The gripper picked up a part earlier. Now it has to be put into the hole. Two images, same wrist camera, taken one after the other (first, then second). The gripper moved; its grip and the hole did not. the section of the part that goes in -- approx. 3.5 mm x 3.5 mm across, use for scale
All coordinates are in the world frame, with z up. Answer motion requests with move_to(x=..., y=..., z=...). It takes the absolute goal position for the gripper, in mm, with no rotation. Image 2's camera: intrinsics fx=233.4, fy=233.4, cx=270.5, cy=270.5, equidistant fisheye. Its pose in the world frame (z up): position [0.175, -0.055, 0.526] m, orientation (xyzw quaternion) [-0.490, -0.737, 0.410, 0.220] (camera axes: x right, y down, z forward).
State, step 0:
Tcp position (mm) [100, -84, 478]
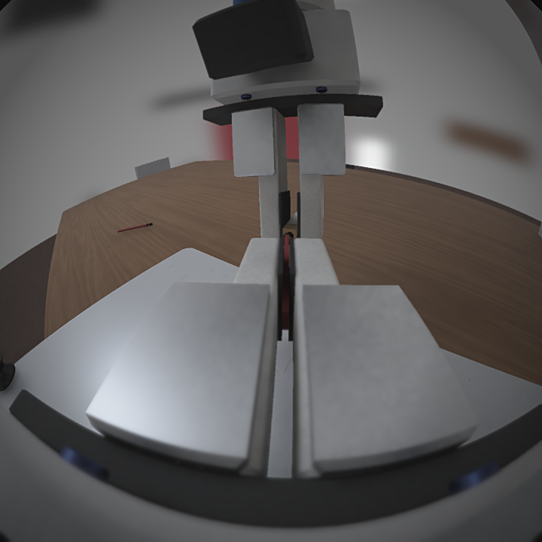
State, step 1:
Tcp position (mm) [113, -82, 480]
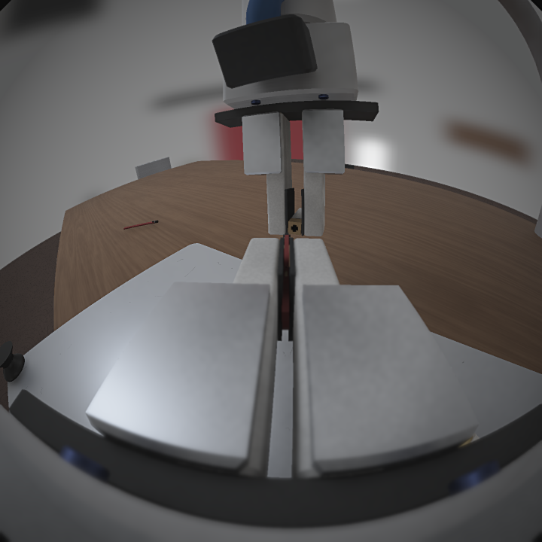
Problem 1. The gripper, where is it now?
[113, -82, 480]
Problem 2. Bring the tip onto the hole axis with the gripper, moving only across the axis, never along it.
move_to(x=113, y=-82, z=479)
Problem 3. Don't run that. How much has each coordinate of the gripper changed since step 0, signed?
[13, 2, 2]
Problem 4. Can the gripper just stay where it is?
move_to(x=113, y=-82, z=480)
